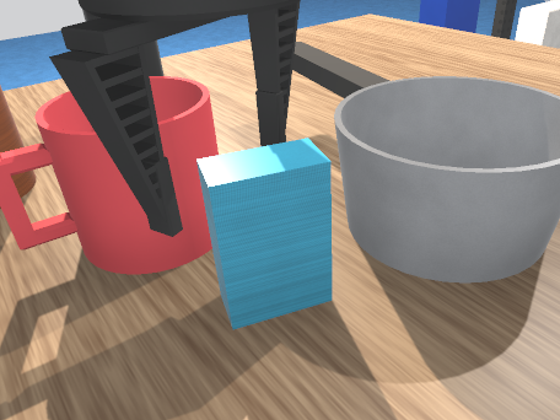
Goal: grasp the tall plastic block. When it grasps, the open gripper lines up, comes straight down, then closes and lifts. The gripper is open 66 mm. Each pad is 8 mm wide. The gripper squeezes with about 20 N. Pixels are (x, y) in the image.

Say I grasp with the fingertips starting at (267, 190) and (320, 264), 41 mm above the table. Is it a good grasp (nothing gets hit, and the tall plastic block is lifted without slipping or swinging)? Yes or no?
Yes
